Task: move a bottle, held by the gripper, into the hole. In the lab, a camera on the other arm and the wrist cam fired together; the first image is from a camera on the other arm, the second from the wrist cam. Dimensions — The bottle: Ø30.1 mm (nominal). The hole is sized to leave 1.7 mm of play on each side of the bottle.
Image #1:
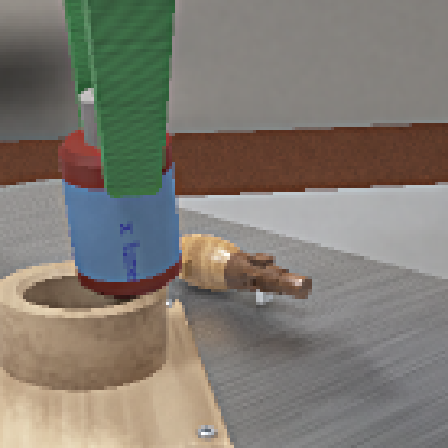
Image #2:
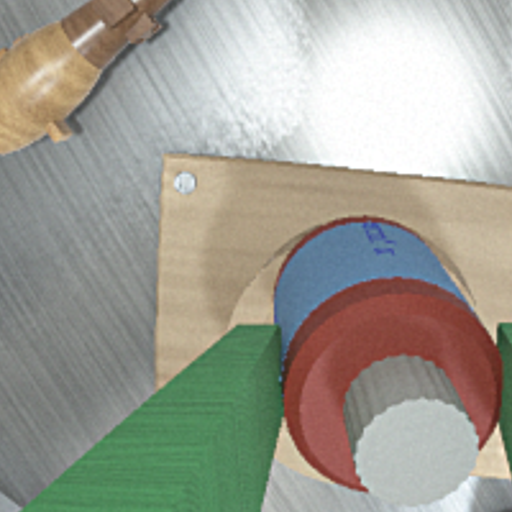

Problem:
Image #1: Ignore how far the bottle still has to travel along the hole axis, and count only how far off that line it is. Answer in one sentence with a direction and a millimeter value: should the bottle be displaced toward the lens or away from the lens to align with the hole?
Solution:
It should be displaced 1 mm toward the lens.
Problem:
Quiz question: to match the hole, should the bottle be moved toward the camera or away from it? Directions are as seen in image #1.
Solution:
Toward it
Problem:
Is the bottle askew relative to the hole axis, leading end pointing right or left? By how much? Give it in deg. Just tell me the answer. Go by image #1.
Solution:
6.0° right
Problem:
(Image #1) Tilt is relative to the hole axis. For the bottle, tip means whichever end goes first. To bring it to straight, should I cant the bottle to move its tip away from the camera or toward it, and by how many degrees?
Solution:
Tip toward the camera, 10.6°
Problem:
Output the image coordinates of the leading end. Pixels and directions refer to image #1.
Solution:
x=130, y=274
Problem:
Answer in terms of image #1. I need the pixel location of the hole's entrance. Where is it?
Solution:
x=81, y=286
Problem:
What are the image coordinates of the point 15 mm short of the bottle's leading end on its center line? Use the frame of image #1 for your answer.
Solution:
x=124, y=227
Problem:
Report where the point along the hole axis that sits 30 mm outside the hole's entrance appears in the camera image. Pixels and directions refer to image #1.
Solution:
x=78, y=183
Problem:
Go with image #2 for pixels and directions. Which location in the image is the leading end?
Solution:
x=358, y=295
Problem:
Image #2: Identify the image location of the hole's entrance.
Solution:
x=355, y=365
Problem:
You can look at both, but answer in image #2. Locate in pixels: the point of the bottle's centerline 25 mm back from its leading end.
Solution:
x=379, y=353
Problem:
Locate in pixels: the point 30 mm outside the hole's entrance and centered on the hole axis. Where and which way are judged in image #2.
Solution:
x=347, y=427
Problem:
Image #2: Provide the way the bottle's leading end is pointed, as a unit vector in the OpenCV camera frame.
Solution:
[-0.19, -0.45, 0.88]
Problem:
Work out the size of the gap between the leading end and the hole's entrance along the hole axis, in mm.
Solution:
3
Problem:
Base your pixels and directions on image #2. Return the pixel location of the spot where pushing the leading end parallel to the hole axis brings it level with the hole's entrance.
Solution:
x=358, y=291
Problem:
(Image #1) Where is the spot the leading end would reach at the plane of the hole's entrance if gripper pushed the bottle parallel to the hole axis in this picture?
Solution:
x=130, y=284
